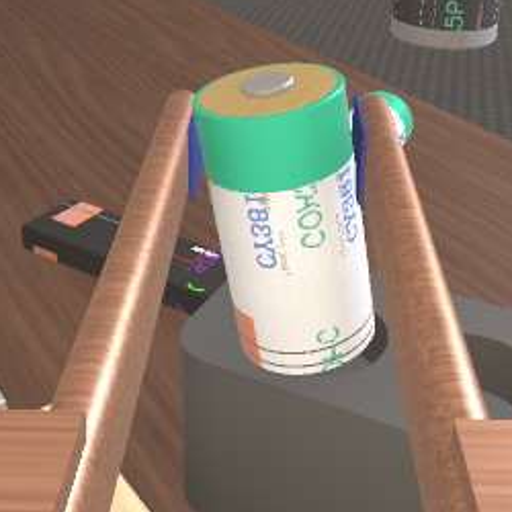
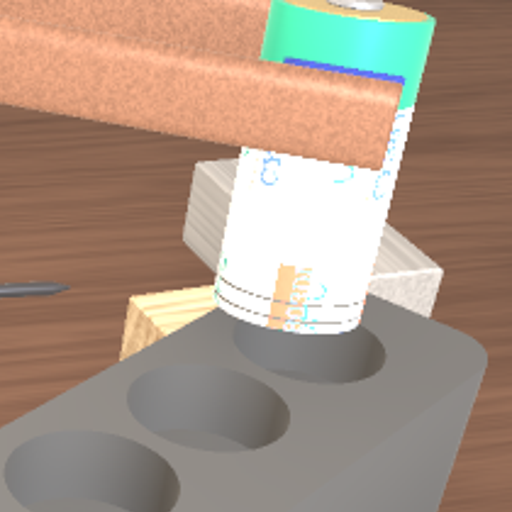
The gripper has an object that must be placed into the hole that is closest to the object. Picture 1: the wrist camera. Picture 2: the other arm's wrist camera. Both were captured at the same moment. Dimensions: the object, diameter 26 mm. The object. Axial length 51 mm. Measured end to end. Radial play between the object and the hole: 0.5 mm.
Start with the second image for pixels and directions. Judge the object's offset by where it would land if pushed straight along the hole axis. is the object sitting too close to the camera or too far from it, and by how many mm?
too far from the camera, 3.0 mm
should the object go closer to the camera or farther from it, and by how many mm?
closer to the camera, 3.0 mm
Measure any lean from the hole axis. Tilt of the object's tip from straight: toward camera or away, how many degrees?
Toward, 10°
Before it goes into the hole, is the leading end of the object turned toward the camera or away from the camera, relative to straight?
toward
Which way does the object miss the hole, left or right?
left
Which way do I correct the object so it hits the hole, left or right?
right
